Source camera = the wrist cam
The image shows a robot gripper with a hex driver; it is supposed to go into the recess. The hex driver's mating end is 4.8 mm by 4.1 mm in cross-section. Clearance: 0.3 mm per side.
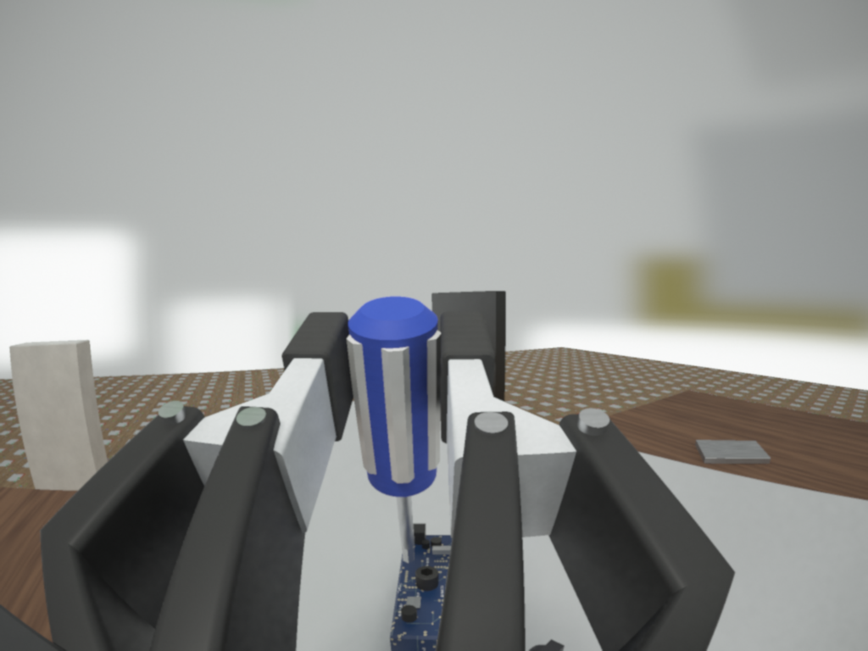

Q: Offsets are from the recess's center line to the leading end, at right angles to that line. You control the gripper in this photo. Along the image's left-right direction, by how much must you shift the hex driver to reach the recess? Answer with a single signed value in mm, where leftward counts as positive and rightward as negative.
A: -6.7 mm
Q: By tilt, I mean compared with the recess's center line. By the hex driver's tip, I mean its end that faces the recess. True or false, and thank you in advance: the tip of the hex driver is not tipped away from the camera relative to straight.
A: False
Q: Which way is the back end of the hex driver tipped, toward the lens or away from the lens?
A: Toward the lens
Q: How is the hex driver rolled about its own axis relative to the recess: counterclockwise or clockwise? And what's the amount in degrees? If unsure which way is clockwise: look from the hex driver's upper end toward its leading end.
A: Can't tell exactly from this view: somewhere between 21 deg clockwise and 12 deg counterclockwise. I'd look again from closer, or from another side.
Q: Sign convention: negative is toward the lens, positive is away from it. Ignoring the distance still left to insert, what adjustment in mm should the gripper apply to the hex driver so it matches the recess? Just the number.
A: 5.9
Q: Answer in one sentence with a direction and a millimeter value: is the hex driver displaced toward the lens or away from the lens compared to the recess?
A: It is displaced 5.9 mm toward the lens.
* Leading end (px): [408, 558]
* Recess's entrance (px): [426, 571]
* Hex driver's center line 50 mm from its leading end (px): [401, 468]
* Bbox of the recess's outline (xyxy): [420, 568, 432, 575]
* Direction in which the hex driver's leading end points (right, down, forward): [0.00, 0.90, 0.43]
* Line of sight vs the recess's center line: 51 deg
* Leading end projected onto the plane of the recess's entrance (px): [409, 581]
